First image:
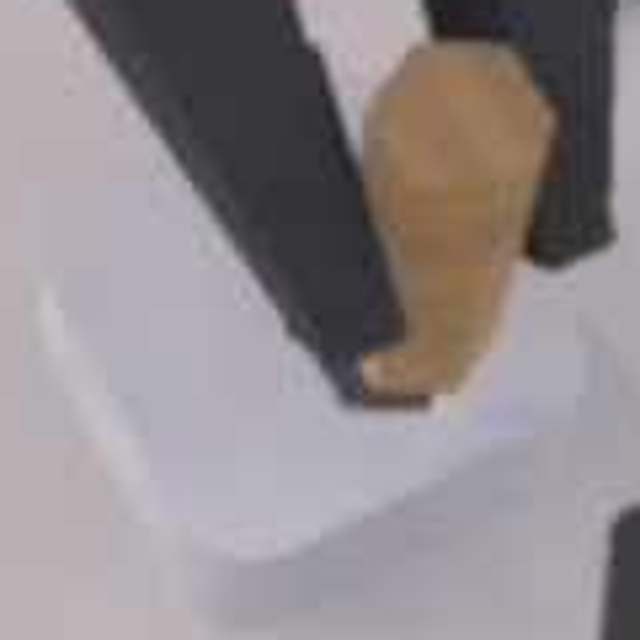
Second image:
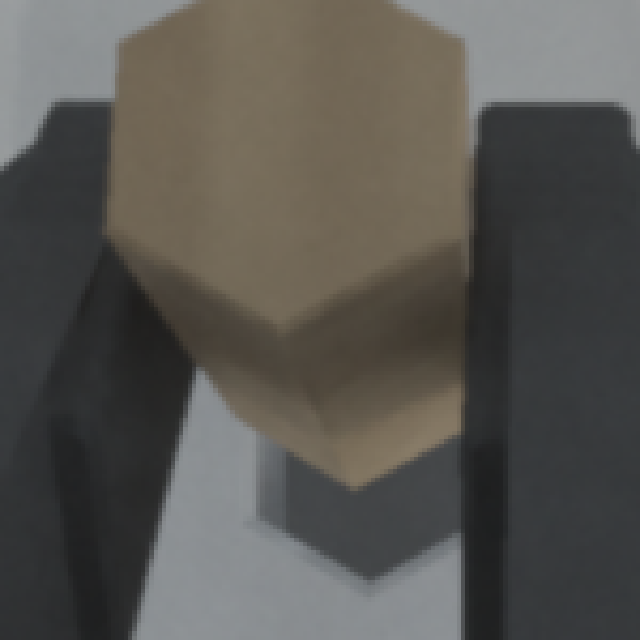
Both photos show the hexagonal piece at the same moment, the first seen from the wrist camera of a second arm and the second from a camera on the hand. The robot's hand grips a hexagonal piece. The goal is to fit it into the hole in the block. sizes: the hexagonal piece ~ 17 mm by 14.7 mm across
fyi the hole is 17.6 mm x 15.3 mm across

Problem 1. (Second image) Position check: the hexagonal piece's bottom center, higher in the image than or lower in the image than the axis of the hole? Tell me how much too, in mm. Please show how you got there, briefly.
Bottom at (358, 353), hole at (370, 448)
Gap along the axis ≈ 10.2 mm
Pushed straight in, it lands at (369, 385)
Its miss has a component of 62.3 px up in the image
Scale that way ≈ 14.95 px/mm
Offset = 62.3 / 14.95 = 4.2 mm
So: 4.2 mm higher
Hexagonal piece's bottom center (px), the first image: (416, 329)
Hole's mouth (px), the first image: (388, 342)
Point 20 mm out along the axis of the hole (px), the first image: (404, 253)
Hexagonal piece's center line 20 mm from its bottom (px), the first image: (435, 235)
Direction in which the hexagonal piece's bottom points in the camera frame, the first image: [0.02, 0.33, 0.94]
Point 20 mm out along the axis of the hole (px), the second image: (347, 388)
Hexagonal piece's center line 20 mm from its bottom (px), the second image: (331, 270)
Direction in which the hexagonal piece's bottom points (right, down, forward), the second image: [0.04, 0.26, 0.97]
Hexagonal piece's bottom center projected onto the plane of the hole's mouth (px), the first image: (407, 372)
